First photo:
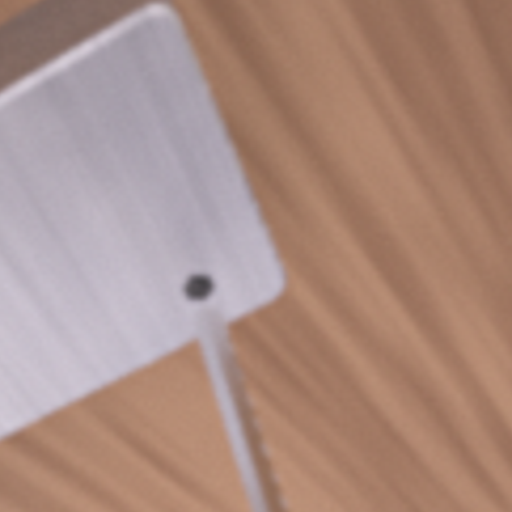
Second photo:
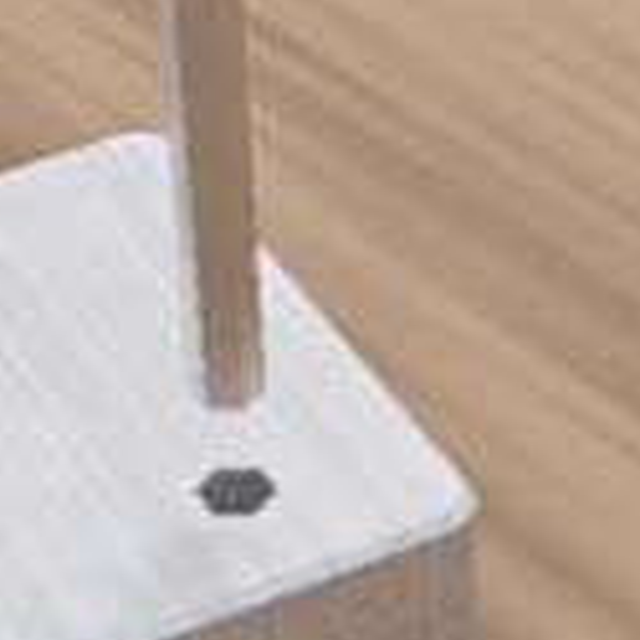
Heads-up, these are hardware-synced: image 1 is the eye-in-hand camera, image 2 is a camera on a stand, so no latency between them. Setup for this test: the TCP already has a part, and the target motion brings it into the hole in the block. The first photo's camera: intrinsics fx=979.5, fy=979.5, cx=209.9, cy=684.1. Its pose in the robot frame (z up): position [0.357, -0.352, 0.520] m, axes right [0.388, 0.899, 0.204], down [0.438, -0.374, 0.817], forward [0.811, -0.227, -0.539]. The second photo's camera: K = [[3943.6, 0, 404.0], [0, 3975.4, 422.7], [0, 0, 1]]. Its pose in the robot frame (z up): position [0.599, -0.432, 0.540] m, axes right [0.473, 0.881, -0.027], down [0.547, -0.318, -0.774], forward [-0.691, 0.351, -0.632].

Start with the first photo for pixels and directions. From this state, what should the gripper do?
It's lined up and straight, so guide it straight in.

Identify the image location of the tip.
(207, 317)

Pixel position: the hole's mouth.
(198, 287)

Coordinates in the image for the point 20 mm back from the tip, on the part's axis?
(239, 415)

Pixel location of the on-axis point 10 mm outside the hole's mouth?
(213, 331)

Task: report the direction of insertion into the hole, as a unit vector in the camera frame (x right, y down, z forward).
[-0.20, -0.82, 0.54]

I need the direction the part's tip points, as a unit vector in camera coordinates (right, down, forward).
[-0.20, -0.82, 0.54]

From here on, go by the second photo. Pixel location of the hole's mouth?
(236, 490)

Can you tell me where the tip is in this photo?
(227, 392)

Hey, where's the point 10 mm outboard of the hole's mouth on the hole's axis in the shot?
(226, 348)

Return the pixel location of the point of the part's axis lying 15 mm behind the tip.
(211, 167)

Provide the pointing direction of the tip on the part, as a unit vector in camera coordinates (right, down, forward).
[0.03, 0.77, 0.64]

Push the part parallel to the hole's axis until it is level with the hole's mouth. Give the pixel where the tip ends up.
(234, 490)

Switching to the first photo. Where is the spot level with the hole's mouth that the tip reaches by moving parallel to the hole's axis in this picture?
(197, 287)
